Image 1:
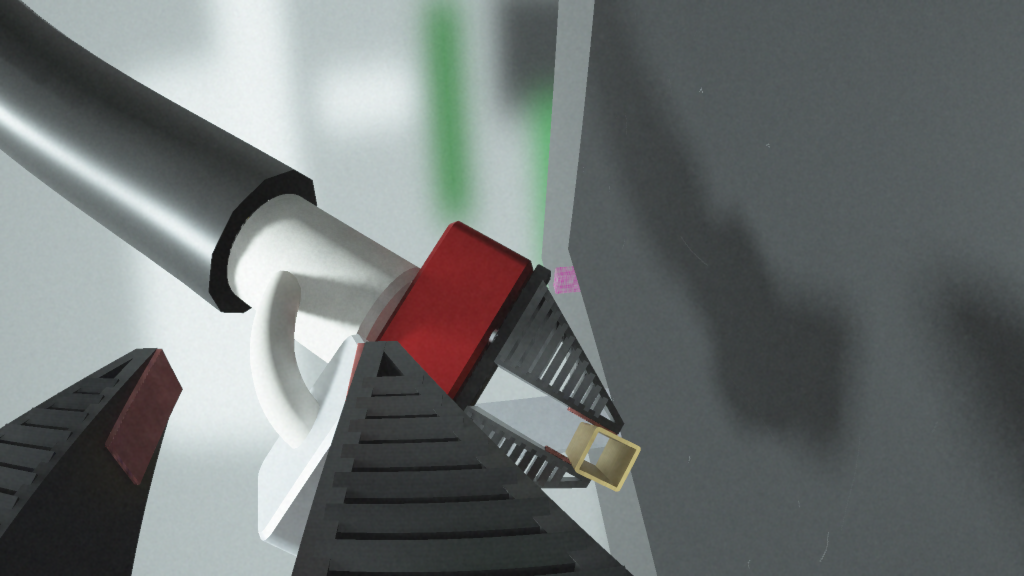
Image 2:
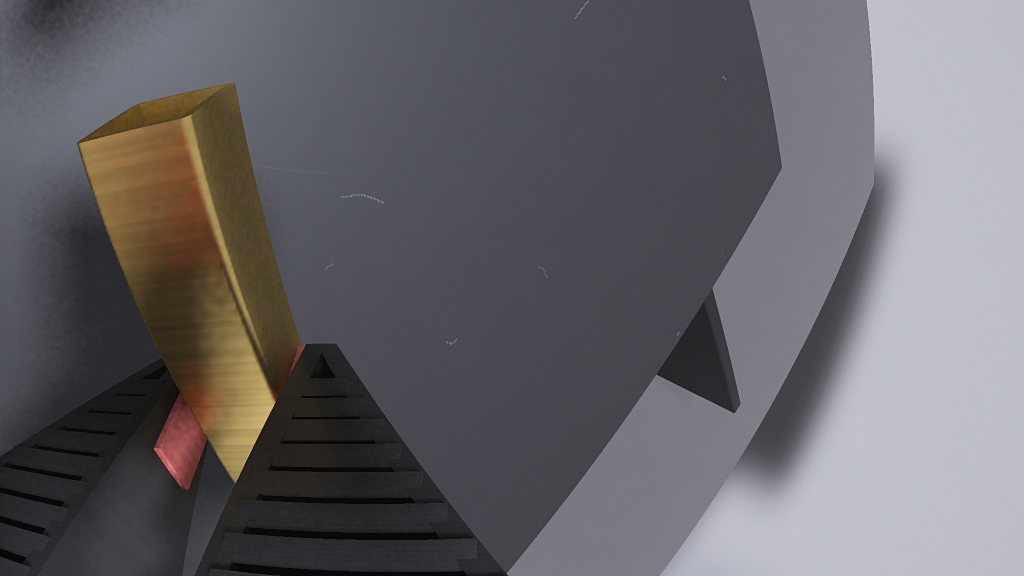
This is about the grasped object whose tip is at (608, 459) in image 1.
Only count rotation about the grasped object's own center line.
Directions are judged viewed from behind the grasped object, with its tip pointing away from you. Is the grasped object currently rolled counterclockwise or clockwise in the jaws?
Clockwise
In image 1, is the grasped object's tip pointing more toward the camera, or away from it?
Toward
